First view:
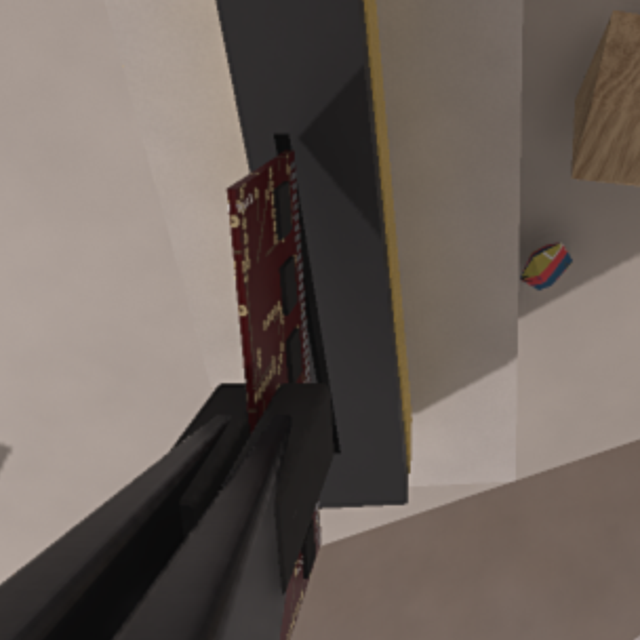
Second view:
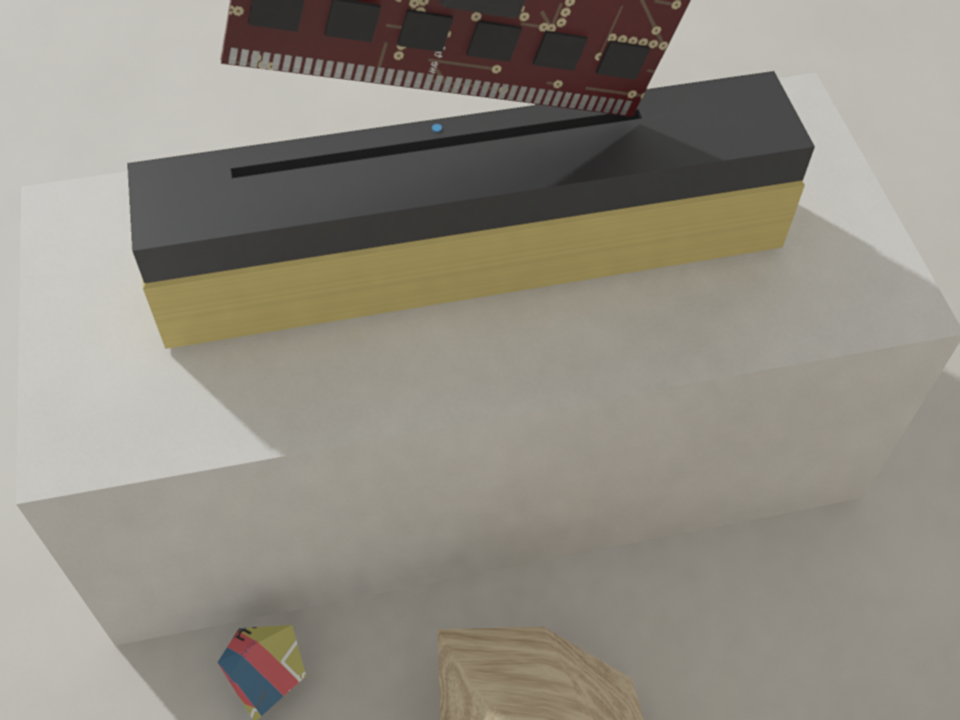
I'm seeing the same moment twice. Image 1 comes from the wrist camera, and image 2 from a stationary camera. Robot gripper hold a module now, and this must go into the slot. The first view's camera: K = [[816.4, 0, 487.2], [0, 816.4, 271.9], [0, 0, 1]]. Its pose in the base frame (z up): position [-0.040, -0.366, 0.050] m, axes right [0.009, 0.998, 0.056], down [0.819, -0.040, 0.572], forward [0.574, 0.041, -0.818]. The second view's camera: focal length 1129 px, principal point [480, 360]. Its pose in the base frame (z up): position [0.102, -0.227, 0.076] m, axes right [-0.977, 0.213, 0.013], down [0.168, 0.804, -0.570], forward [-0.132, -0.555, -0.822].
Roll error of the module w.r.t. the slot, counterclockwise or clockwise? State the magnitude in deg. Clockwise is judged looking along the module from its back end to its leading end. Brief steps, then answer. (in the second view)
Across its leading end, its midline runs from [231, 63] to [622, 113]
Matched to the slot, that would run from [231, 65] to [621, 111]
So it's rolled about 1° clockwise
So: clockwise, 1°
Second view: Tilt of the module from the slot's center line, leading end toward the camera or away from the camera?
toward
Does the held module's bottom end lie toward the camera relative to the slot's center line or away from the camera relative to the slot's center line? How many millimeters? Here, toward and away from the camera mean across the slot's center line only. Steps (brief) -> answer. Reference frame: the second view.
The second view: leading end at [440, 90], slot at [440, 142]
The first view: leading end at [305, 360], slot at [311, 316]
Let g be the gap along the axis, d the offset away from the second view's camera, and s the offset to the right in the second view
s ≈ 0.1 mm
In the second view it looks 10.3 mm out along the axis: 0.71 g + 0.7 d = 10.3
In the first view it looks 0.4 mm across the axis (right is positive): -1.0 d - 0.1 s = 0.4
Solving: g = 14.9 mm, d = -0.4 mm
So: toward, 0.4 mm
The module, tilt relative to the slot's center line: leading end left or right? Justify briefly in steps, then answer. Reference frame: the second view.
Leading end at [440, 90]
10 mm back along its center line: [454, 48]
If it were straight, that would be at [439, 50]
The difference has a component of 15.1 px right
At about 5.18 px/mm, that's 15.1 / 5.18 = 2.9 mm
Its back end leans asin(2.9 / 10) = 17° that way, so its leading end points left
So: left
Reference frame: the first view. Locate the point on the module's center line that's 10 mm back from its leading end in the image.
[294, 380]
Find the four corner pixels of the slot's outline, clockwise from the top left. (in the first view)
[274, 137], [289, 137], [340, 451], [328, 451]
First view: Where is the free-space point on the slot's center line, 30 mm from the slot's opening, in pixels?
[293, 413]
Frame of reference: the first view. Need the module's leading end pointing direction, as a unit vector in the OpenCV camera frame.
[0.00, -0.30, 0.96]
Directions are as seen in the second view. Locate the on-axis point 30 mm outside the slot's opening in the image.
[438, 27]
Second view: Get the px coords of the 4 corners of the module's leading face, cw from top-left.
[231, 60], [621, 111], [623, 116], [231, 66]
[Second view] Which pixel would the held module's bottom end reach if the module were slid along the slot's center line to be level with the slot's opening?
[441, 144]
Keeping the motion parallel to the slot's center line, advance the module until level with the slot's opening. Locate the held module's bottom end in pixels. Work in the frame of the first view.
[313, 315]
